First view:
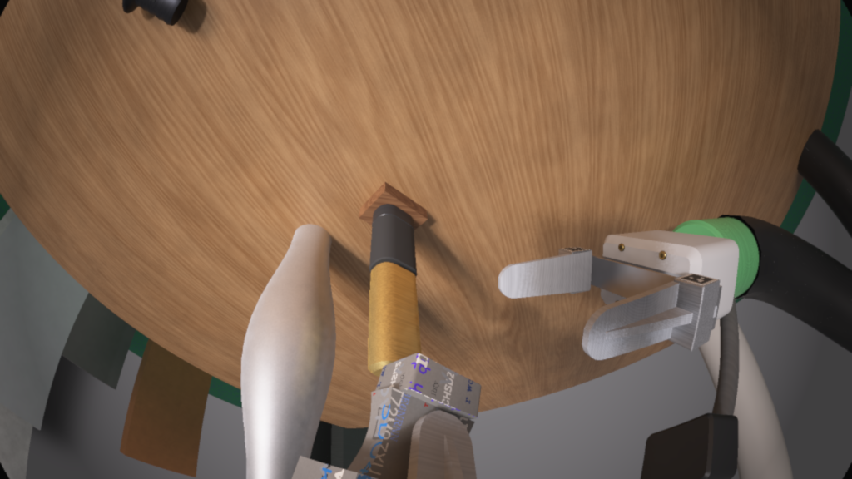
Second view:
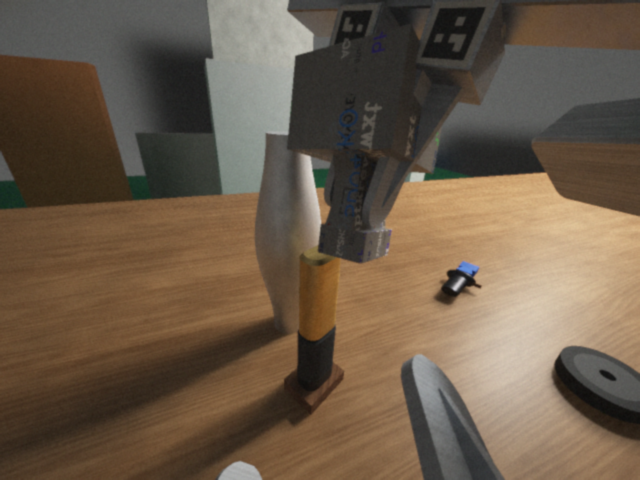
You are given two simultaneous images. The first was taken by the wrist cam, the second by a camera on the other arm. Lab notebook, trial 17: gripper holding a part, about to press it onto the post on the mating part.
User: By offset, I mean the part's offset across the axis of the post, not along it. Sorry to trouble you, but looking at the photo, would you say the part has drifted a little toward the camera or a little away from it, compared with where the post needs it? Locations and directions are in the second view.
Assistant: toward
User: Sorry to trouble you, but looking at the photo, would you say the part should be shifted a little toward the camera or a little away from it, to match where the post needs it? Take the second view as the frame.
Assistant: away
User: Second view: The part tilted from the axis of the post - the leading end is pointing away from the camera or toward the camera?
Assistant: toward
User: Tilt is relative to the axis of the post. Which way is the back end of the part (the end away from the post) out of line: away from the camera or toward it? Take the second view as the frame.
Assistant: Away from the camera
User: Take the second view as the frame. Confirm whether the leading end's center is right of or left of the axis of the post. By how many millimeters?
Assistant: right, 15 mm
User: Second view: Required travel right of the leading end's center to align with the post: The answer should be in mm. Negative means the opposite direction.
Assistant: -15
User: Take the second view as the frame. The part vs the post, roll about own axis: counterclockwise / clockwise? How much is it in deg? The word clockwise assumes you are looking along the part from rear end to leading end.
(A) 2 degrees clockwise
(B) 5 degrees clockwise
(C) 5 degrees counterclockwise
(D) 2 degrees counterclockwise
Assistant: C
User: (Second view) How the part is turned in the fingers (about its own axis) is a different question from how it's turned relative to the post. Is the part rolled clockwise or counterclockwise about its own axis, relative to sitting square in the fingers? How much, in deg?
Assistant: counterclockwise, 1 degree
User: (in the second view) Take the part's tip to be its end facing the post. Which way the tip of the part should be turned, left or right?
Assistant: It should be turned to the right.
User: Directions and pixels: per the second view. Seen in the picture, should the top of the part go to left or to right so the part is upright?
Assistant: left
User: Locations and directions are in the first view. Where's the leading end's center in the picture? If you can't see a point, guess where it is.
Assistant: (432, 376)
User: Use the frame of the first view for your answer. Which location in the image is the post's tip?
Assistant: (396, 375)
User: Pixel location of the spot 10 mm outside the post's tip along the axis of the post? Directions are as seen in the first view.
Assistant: (397, 399)
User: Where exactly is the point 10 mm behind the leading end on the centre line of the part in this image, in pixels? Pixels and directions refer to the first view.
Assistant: (426, 403)
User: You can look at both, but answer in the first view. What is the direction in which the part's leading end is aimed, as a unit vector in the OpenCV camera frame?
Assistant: [0.20, -0.63, 0.75]
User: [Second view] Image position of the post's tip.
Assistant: (320, 251)
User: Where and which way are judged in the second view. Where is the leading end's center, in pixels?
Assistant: (354, 253)
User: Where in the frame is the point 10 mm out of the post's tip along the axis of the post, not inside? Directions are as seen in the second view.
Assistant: (321, 232)
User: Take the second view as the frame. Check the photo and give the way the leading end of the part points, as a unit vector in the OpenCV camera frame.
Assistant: [-0.11, 0.98, 0.17]
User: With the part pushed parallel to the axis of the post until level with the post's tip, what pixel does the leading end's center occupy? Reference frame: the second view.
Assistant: (352, 266)
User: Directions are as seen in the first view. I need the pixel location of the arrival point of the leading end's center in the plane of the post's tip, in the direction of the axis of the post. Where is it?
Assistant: (430, 360)
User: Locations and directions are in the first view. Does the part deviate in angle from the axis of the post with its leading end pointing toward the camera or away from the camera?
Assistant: away
